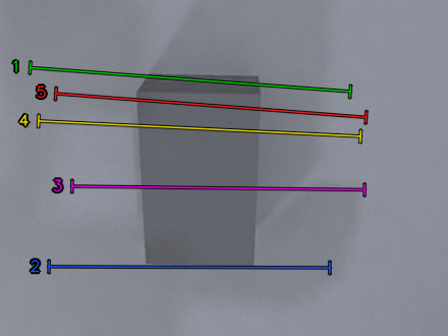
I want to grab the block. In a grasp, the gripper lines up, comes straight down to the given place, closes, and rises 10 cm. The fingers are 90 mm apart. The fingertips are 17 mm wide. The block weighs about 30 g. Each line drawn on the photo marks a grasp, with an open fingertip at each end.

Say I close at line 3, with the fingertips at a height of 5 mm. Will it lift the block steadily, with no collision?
Yes
